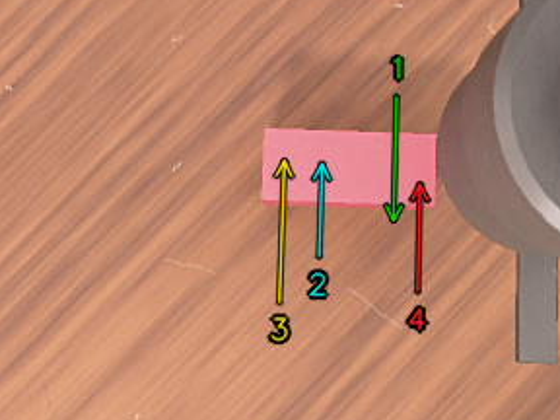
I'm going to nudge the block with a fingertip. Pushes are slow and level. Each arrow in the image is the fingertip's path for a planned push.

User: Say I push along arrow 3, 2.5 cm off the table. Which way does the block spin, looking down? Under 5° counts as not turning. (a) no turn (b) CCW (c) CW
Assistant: c
